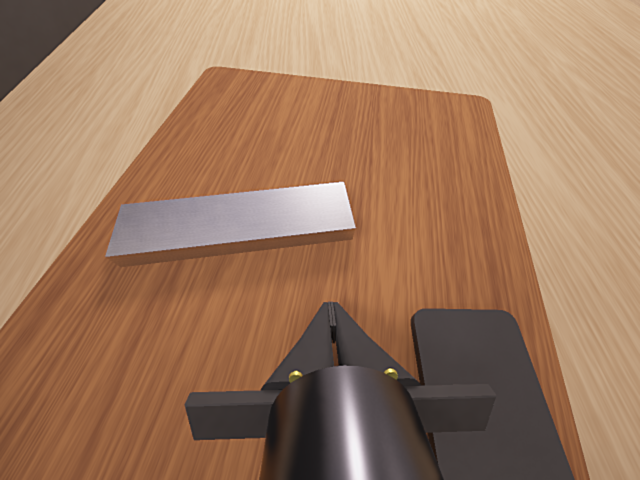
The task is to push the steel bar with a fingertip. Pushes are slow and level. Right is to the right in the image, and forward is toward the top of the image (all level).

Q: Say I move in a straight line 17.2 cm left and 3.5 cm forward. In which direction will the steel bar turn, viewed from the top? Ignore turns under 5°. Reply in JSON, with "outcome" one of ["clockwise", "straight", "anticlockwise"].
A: {"outcome": "straight"}
